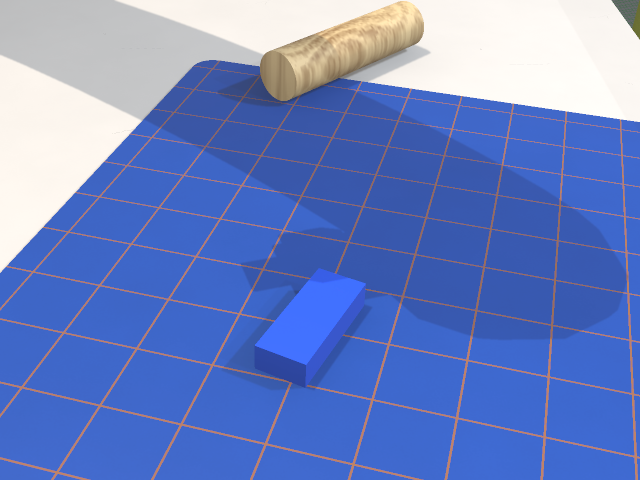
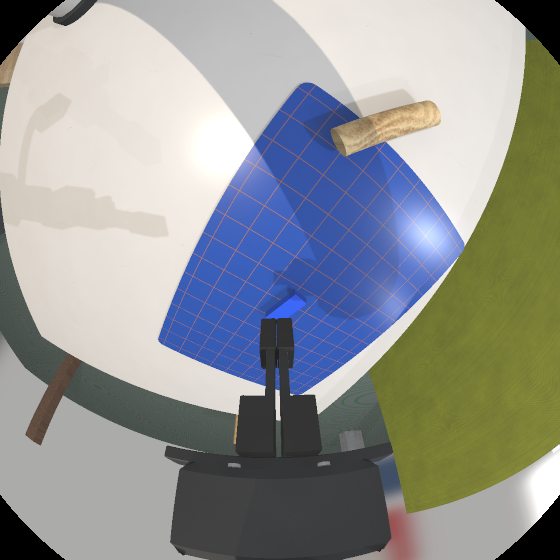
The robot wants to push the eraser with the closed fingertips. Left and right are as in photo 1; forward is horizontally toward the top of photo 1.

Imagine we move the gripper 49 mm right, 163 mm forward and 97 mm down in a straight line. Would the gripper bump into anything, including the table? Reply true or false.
true
